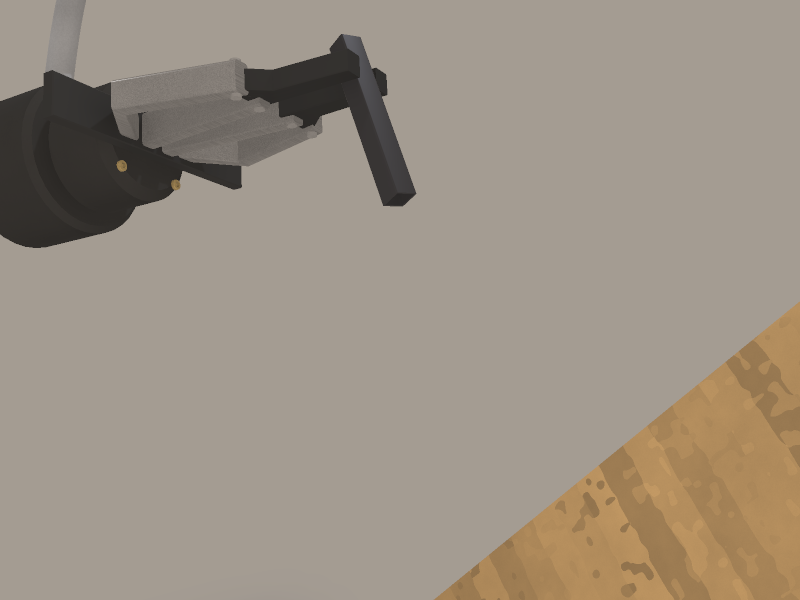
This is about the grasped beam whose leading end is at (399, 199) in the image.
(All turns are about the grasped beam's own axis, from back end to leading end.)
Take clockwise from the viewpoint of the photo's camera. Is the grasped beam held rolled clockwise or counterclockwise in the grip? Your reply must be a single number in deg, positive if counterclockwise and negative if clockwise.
+24
